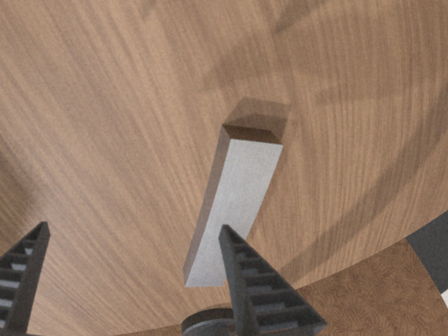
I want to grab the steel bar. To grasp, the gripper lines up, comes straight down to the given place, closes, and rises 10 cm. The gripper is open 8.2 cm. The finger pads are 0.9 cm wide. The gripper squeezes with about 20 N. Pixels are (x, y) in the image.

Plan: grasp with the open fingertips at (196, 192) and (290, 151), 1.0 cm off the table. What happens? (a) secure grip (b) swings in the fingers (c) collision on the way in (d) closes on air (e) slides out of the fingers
b
